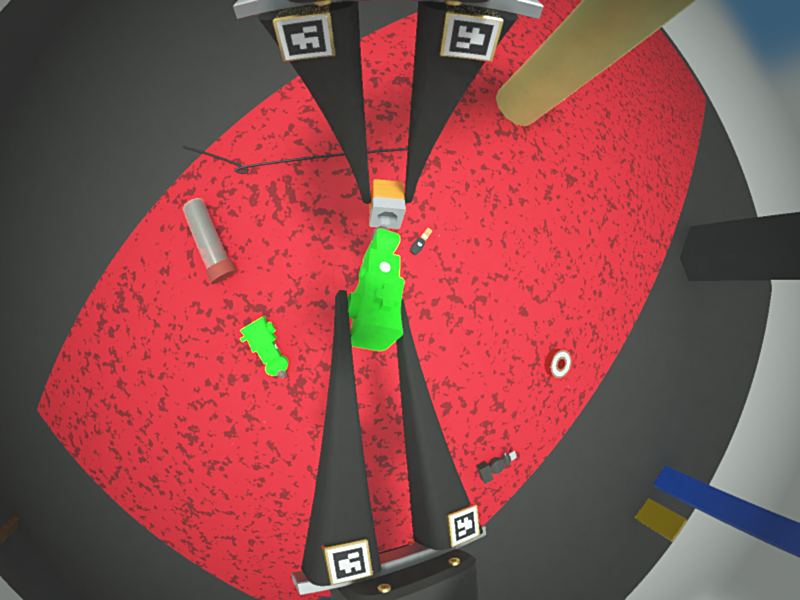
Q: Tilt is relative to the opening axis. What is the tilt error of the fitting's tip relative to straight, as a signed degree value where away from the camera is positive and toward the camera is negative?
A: +5°

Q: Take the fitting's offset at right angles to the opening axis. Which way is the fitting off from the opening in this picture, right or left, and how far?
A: Left, 2.8 mm

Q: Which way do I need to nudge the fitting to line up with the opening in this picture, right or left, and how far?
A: Right, 2.8 mm

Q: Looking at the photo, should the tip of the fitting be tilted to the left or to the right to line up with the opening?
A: To the left.

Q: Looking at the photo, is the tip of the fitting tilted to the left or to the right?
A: To the right.

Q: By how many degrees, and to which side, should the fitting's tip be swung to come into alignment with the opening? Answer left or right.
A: 5 degrees, left
